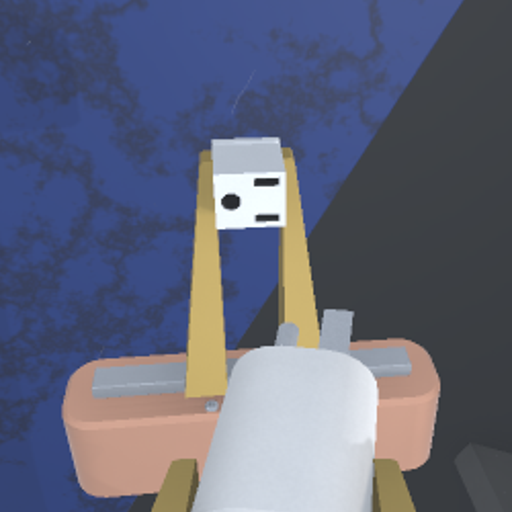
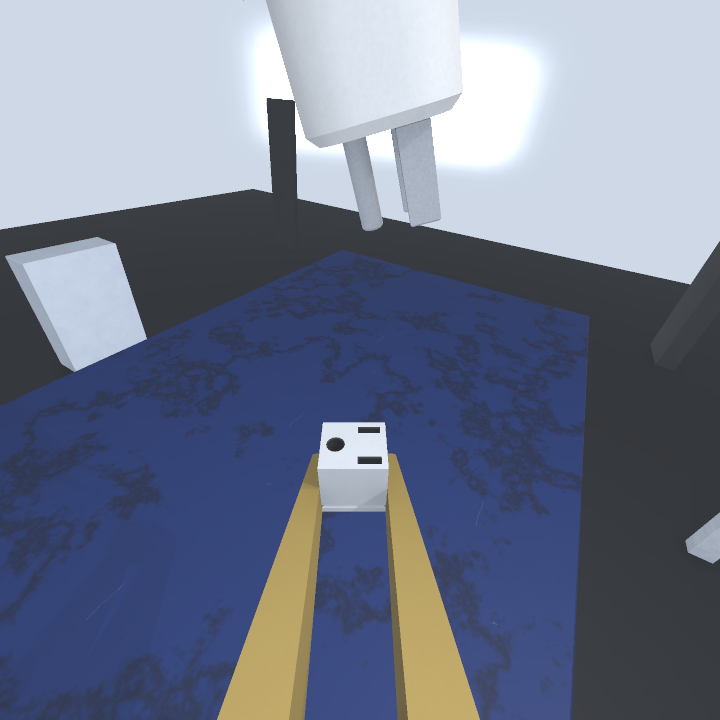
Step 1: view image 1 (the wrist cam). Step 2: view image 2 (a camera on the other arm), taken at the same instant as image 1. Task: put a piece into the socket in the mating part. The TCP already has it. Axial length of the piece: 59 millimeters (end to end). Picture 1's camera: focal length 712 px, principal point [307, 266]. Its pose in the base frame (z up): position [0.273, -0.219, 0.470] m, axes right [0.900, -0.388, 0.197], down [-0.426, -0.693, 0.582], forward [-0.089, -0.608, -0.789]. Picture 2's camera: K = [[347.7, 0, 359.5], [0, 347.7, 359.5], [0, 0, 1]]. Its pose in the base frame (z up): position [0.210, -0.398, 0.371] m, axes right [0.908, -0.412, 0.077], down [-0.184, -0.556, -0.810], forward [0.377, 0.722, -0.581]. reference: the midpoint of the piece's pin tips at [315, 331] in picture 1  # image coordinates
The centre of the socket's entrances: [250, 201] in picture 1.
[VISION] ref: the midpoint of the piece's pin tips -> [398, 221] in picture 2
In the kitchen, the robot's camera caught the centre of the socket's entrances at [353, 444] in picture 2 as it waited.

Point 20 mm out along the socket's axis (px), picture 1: [254, 237]
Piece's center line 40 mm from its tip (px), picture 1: [290, 477]
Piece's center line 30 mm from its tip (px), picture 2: [368, 49]
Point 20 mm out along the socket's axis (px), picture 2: [352, 398]
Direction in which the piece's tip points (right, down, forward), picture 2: [0.24, 0.79, 0.57]
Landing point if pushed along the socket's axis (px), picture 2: [385, 430]
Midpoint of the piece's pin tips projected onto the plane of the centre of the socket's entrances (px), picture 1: [285, 181]

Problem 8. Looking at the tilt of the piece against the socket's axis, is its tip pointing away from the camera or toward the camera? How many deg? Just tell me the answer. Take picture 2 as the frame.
Away, 1°

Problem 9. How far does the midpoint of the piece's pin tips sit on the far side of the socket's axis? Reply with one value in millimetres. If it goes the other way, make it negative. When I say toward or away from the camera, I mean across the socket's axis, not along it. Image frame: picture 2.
+6.7

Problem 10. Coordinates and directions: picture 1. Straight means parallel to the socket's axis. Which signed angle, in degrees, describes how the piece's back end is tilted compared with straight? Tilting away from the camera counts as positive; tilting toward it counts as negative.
-2°
